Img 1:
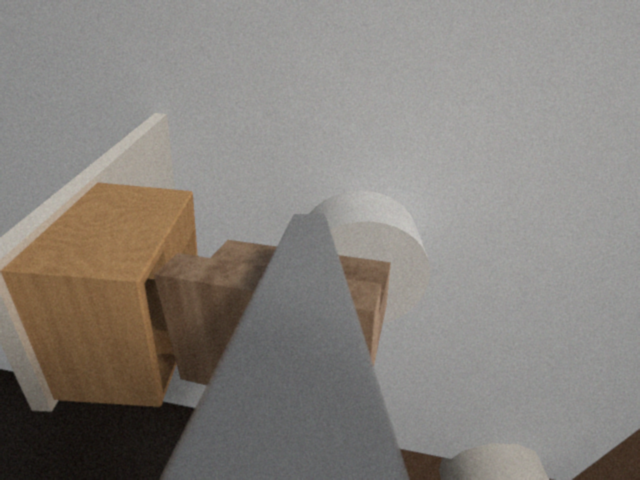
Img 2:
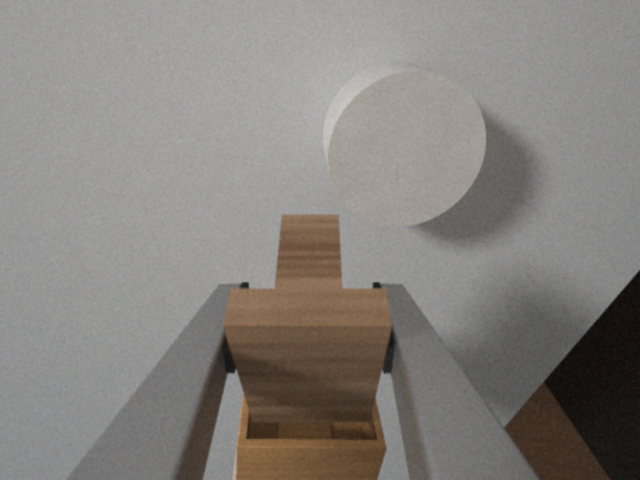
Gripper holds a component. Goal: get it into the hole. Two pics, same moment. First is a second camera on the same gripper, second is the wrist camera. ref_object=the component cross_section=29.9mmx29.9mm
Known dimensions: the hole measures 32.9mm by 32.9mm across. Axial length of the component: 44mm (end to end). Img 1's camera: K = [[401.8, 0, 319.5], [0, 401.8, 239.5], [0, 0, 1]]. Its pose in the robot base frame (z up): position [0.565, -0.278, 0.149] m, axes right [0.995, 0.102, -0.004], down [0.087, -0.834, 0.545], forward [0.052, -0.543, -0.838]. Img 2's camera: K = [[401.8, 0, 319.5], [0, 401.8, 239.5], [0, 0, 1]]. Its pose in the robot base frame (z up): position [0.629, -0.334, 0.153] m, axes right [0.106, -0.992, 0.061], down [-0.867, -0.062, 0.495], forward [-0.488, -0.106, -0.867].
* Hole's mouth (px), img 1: (178, 292)
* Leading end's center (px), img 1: (203, 291)
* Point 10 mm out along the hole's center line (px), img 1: (219, 296)
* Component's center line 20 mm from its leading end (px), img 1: (279, 304)
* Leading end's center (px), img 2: (312, 367)
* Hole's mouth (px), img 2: (310, 385)
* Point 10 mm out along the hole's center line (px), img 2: (313, 360)
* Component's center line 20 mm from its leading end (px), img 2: (310, 328)
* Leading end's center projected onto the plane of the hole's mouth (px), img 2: (310, 381)
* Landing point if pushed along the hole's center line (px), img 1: (179, 289)

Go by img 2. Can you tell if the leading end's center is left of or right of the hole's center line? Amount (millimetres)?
0 mm

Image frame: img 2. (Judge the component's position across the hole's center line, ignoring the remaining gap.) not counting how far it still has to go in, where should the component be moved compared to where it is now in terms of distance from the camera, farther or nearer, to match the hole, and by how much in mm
nearer, 1 mm

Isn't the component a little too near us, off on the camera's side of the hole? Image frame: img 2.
No

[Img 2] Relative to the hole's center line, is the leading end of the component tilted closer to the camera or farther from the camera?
Farther

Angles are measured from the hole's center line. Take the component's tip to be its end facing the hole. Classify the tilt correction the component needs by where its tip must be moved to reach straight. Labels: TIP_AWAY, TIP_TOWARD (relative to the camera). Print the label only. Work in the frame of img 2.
TIP_TOWARD

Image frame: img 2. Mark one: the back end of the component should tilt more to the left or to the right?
right

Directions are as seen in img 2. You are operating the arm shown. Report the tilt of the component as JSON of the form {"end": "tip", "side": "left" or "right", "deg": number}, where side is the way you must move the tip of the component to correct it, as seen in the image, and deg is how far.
{"end": "tip", "side": "left", "deg": 4.5}

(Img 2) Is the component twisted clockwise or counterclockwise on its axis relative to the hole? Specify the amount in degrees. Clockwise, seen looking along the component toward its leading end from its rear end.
2.7° clockwise

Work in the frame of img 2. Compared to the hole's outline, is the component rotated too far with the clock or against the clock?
with

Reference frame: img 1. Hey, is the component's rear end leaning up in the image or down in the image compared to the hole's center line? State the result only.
Down

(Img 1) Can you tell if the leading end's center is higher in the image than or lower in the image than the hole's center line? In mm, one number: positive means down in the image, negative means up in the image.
-1
